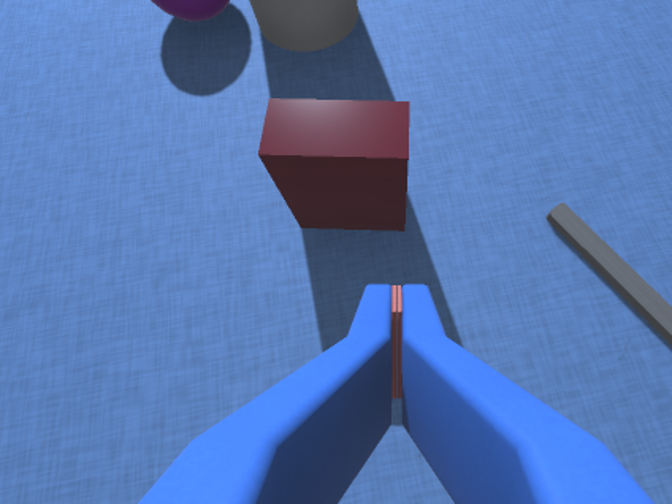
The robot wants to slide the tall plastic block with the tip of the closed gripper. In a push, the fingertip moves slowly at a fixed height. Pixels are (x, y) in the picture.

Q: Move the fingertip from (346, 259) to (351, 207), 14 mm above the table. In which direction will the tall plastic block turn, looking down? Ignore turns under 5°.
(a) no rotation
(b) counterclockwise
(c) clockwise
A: a
